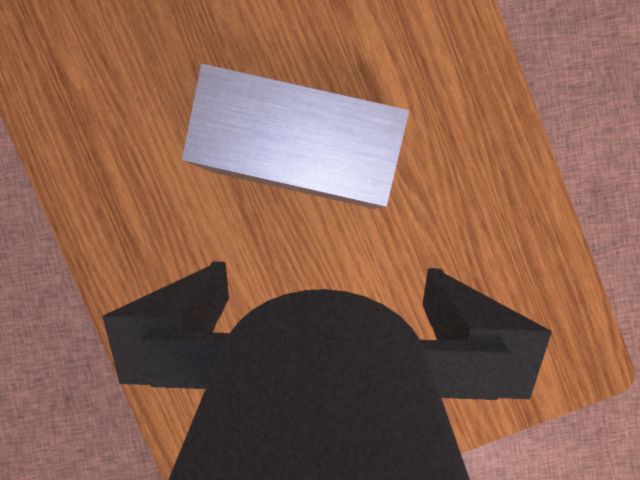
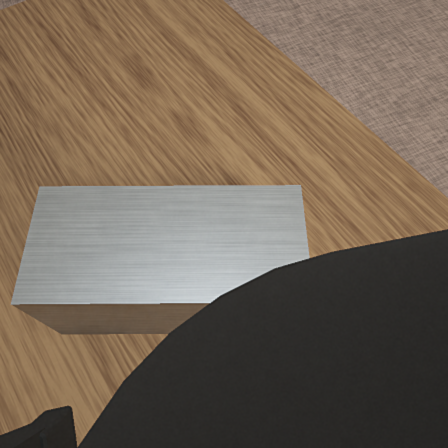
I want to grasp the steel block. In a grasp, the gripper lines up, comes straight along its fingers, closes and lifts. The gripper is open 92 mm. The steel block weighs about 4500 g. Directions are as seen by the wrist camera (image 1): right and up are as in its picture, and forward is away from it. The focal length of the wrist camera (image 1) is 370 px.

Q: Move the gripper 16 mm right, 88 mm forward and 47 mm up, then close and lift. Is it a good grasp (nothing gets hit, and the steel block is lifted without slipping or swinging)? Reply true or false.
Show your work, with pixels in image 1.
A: Open fingertips: (281, 201) and (411, 204)
Their height above the table: 48 mm
Way in: clear.
The fingers overlap it by 17 mm from their tips.
They meet a corner or a slope.
That's too steep for friction to hold.
Answer: false
